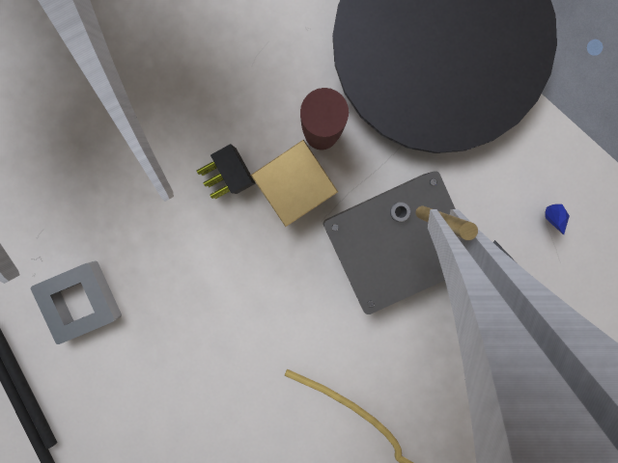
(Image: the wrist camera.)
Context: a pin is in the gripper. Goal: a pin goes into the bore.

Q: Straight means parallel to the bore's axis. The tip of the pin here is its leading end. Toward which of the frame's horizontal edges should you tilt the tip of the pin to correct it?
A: Toward the bottom edge
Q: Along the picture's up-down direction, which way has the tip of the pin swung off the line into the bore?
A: Upward
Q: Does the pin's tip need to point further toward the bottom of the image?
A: Yes
